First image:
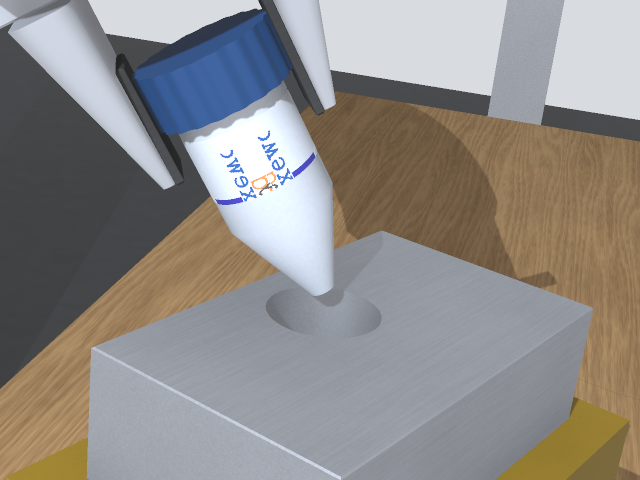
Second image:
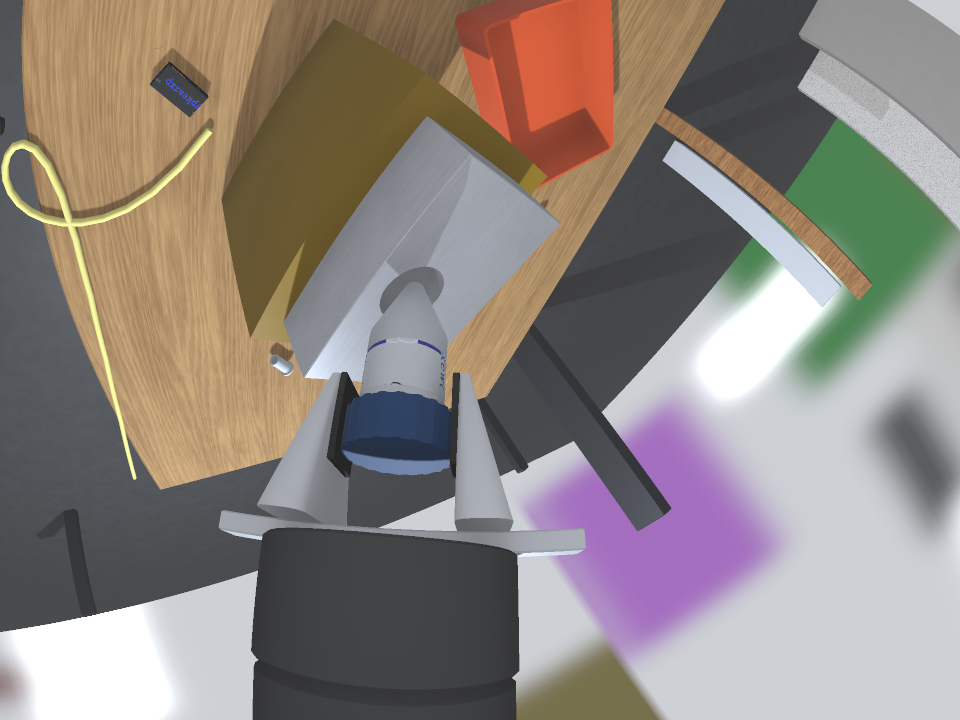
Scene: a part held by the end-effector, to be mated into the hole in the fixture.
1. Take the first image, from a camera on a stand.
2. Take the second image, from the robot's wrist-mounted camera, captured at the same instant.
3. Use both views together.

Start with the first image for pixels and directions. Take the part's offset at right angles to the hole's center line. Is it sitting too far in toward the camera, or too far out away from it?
Too far out away from it
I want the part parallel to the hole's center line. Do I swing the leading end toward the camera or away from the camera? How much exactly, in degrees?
Toward, 5 deg
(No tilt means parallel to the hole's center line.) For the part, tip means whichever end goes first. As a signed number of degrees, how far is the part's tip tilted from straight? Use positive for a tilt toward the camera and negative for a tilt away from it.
-5°
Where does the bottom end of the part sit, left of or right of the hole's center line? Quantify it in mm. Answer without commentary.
Left, 1.0 mm
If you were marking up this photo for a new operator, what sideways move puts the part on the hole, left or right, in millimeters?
Right, 1.0 mm
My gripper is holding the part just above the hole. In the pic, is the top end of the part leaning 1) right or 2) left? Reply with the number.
2
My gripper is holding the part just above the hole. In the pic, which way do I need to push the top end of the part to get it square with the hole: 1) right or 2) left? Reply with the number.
1
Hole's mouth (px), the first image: [323, 311]
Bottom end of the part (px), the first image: [322, 287]
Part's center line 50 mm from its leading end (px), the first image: [230, 106]
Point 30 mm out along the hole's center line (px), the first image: [338, 191]
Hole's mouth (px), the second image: [412, 294]
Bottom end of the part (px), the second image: [415, 287]
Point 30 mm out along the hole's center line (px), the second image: [449, 351]
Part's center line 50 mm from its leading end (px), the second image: [401, 410]
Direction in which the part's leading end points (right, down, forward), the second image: [0.00, -0.83, 0.55]
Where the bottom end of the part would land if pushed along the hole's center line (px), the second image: [411, 282]
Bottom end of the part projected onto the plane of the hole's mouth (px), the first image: [321, 299]
